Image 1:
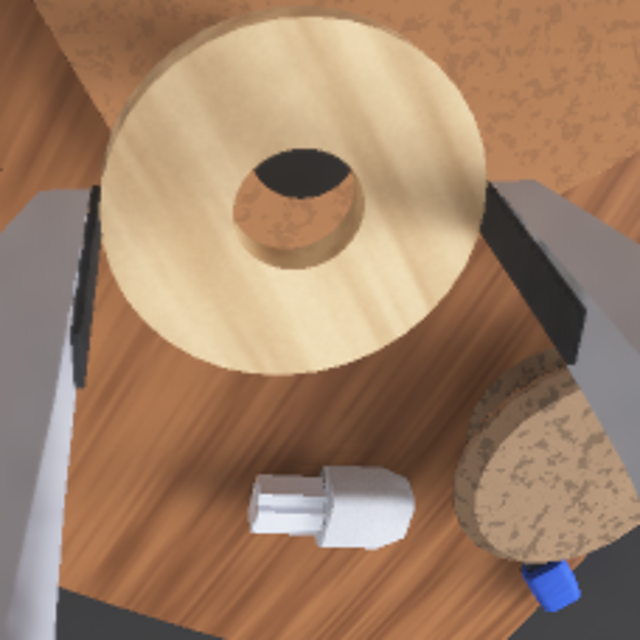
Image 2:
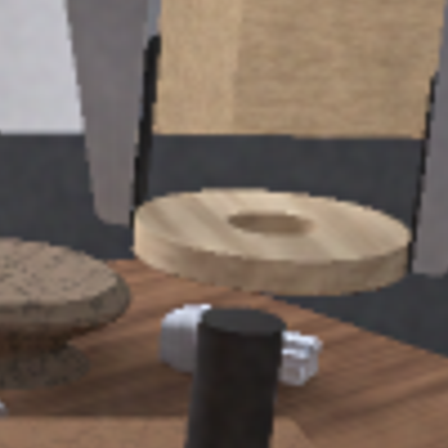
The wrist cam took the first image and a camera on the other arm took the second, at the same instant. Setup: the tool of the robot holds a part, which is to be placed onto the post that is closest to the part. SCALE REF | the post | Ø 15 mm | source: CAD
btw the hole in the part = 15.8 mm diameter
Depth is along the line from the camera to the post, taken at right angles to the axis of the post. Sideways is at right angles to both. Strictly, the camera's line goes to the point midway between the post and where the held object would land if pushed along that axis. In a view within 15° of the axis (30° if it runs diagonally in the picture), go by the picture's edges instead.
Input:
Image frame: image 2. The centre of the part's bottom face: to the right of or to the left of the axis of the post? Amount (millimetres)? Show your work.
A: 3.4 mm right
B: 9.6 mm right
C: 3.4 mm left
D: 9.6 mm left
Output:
Leading end at [270, 256], post at [242, 319]
Gap along the axis ≈ 11.5 mm
Pushed straight on, it lands at [262, 320]
Its miss has a component of 20.1 px to the right
Scale that way ≈ 5.85 px/mm
Offset = 20.1 / 5.85 = 3.4 mm
So: A
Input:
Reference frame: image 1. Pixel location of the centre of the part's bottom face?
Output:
[291, 191]
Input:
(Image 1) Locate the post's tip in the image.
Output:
[304, 147]
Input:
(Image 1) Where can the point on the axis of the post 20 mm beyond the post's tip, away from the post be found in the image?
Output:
[330, 211]
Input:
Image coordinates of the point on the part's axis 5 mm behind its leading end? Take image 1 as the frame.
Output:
[298, 208]
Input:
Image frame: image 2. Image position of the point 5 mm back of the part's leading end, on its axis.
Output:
[272, 227]
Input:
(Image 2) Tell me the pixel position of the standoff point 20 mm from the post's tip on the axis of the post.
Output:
[255, 205]
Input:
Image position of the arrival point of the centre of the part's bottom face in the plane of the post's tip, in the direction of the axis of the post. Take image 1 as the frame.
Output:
[279, 156]
